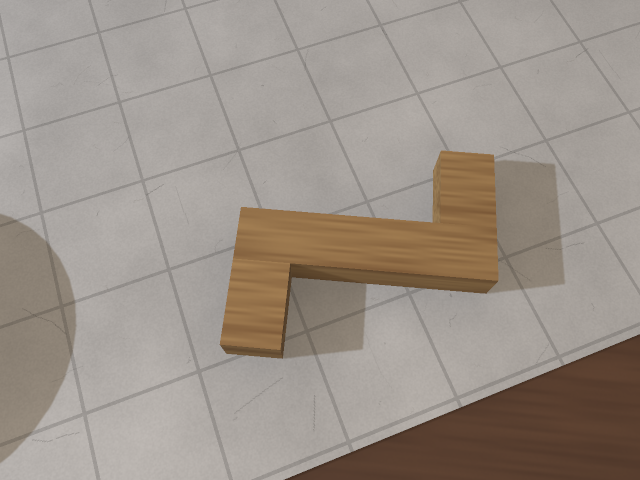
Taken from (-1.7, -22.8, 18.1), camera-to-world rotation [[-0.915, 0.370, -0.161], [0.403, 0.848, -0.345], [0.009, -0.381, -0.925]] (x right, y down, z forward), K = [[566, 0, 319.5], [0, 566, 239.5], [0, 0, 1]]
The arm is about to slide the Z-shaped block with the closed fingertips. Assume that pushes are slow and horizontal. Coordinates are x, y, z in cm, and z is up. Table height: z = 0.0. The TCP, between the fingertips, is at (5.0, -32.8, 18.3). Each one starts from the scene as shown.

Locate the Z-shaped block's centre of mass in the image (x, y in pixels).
(364, 250)

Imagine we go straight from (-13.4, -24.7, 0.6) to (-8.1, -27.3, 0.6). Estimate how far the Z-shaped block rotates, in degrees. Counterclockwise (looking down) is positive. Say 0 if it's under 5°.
0

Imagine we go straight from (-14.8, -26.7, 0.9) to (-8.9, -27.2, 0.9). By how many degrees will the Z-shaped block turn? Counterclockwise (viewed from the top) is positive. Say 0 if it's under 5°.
0

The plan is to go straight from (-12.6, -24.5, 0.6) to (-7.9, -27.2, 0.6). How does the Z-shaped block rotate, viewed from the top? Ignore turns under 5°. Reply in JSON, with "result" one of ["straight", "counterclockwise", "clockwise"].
{"result": "straight"}
